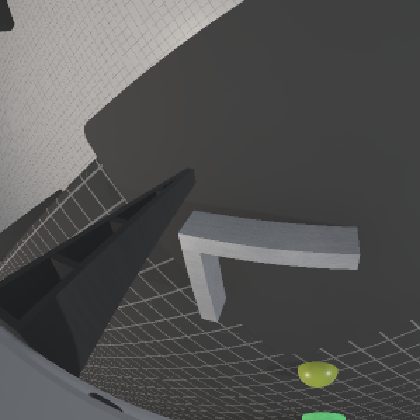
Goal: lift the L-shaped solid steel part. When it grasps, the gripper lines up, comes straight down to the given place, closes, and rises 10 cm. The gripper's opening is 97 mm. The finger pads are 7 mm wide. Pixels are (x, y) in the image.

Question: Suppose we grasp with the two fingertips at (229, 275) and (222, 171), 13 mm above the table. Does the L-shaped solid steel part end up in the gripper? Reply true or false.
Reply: true
